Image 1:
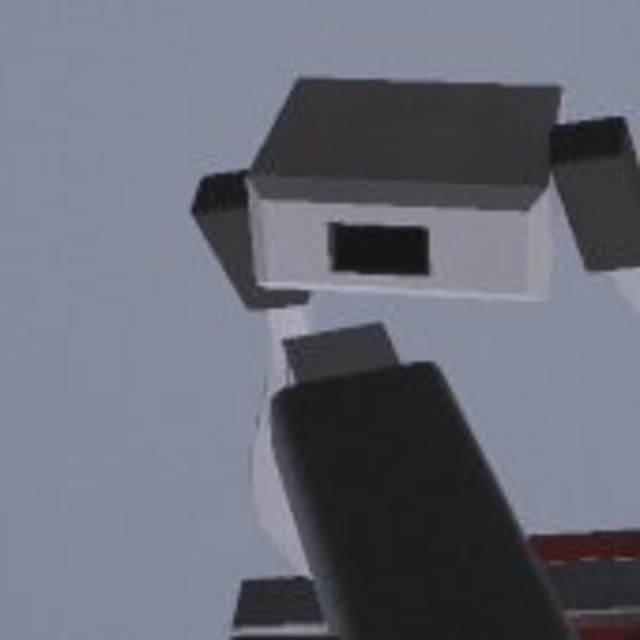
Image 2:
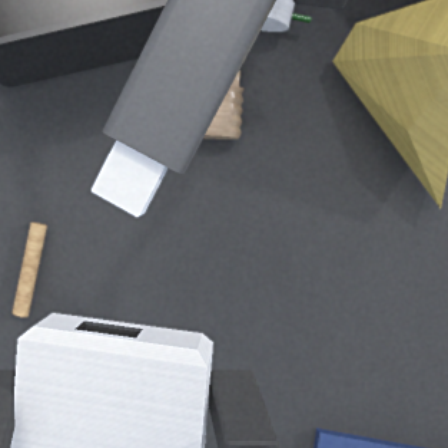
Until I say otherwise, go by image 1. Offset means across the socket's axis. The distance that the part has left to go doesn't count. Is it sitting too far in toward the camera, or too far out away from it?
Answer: Too far in toward the camera

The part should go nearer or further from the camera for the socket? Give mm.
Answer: Further, 1.8 mm.

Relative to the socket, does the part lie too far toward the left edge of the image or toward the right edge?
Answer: It lies too far toward the left edge.

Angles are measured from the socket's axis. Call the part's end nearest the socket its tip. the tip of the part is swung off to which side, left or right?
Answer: left
